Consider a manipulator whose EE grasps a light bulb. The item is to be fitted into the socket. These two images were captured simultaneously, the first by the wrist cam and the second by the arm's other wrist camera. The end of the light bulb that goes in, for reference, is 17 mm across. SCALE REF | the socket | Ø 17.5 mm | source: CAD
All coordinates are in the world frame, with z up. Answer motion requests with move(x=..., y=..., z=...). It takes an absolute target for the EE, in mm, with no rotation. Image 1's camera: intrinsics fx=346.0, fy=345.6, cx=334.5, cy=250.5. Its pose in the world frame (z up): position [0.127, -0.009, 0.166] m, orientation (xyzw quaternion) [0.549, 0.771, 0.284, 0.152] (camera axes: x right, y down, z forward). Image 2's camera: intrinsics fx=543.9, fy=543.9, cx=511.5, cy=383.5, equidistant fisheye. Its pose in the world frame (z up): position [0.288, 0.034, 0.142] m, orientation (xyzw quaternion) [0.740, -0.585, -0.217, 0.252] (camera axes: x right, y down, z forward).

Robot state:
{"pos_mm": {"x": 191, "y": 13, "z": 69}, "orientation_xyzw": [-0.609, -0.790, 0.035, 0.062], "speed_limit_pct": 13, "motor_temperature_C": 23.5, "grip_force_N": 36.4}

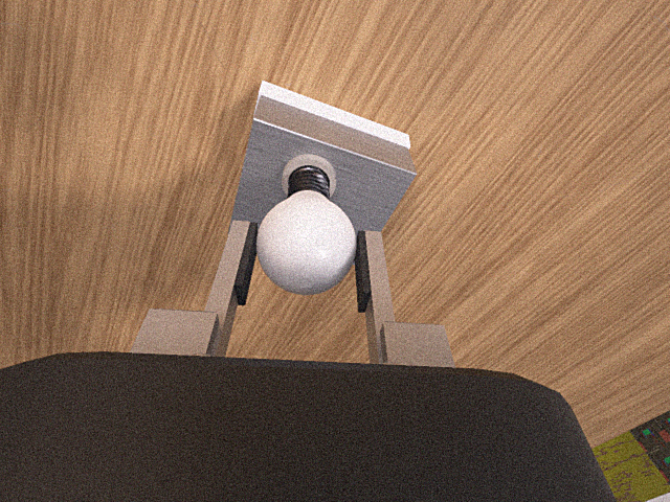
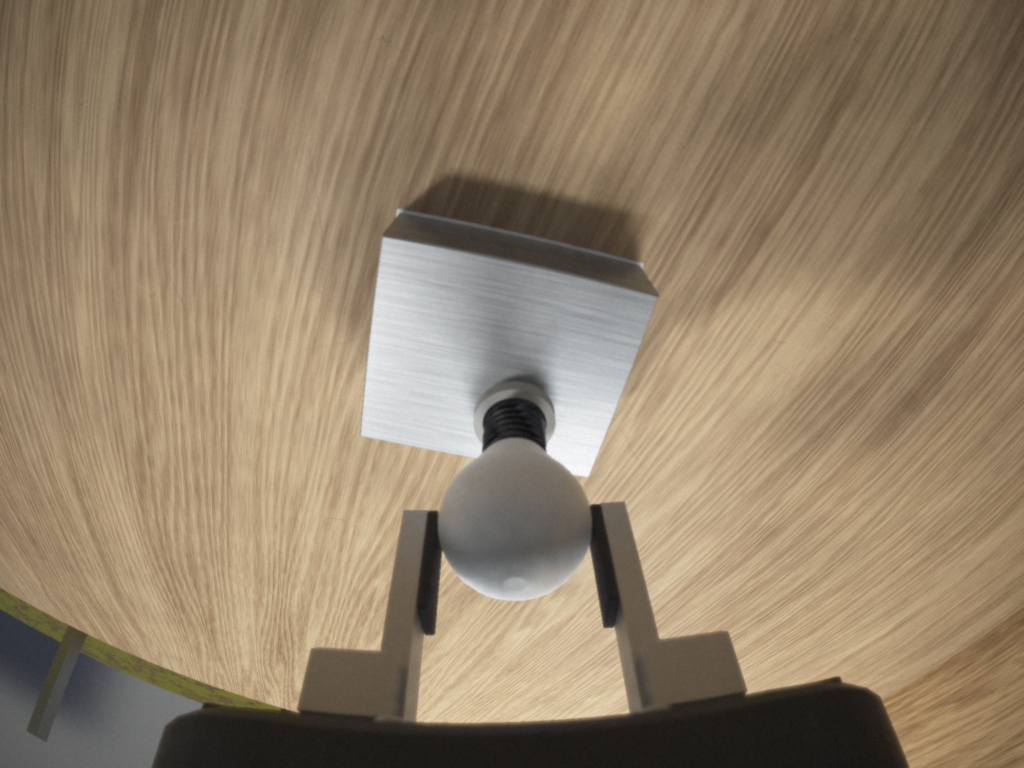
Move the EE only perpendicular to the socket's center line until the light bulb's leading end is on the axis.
move(x=191, y=13, z=69)
